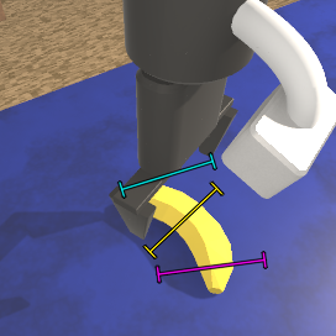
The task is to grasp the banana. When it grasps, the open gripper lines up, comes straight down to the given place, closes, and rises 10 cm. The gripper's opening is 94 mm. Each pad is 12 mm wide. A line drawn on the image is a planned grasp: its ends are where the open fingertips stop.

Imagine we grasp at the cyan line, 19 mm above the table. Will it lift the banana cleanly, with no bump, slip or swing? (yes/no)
no
